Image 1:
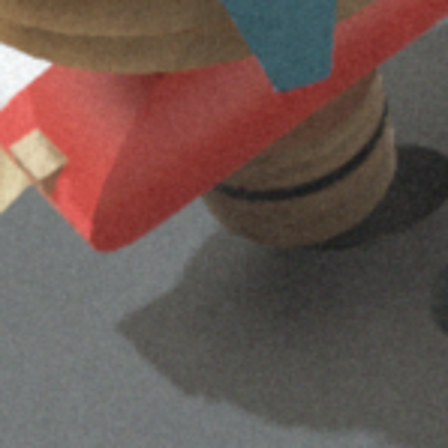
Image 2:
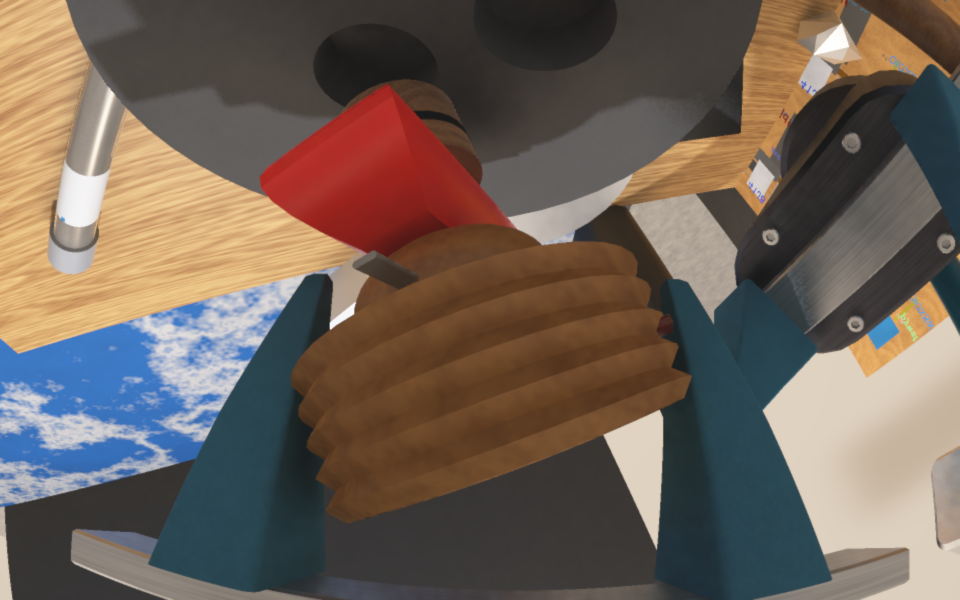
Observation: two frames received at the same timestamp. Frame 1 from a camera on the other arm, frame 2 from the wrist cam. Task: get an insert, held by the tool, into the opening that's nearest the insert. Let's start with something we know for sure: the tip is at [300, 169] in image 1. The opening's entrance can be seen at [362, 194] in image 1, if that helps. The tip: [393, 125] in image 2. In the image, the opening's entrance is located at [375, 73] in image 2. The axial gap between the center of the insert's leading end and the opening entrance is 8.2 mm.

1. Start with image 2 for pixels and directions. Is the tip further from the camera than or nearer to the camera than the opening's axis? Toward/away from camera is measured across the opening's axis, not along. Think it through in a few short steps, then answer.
Image 2: tip at [393, 125], opening at [375, 73]
Image 1: tip at [300, 169], opening at [362, 194]
Let g be the gap along the axis, d the offset away from image 2's camera, and s the offset to the right in image 2
s ≈ 5.5 mm
In image 2 it looks 9.4 mm out along the axis: 0.69 g + 0.72 d - 0.03 s = 9.4
In image 1 it looks -6.4 mm across the axis (right is positive): -0.98 d - 0.21 s = -6.4
Solving: g = 8.3 mm, d = 5.4 mm
Answer: further
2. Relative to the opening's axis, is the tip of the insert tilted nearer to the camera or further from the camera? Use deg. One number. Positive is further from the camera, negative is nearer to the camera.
+6
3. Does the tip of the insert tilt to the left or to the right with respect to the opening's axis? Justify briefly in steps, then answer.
Tip at [393, 125]
50 mm back along its center line: [479, 366]
If it were straight, that would be at [359, 383]
The difference has a component of 114.6 px to the right
At about 6.59 px/mm, that's 114.6 / 6.59 = 17.4 mm
Its rear end leans asin(17.4 / 50) = 20° that way, so its tip points to the left
Answer: left
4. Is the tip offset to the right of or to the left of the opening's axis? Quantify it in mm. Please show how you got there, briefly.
Tip at [393, 125], opening at [375, 73]
Gap along the axis ≈ 8.2 mm
Pushed straight in, it lands at [398, 96]
Its miss has a component of 27.2 px to the right
Scale that way ≈ 4.96 px/mm
Offset = 27.2 / 4.96 = 5.5 mm
Answer: right, 5.5 mm
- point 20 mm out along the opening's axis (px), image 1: [319, 58]
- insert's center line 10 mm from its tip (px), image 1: [283, 115]
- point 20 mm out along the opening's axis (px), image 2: [357, 151]
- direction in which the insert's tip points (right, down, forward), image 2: [-0.34, -0.88, 0.35]
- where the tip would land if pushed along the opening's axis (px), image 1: [318, 225]
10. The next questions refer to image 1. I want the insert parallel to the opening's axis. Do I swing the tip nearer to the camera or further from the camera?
nearer
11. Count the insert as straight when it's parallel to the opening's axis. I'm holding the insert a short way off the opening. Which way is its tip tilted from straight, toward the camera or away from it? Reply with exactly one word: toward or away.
away
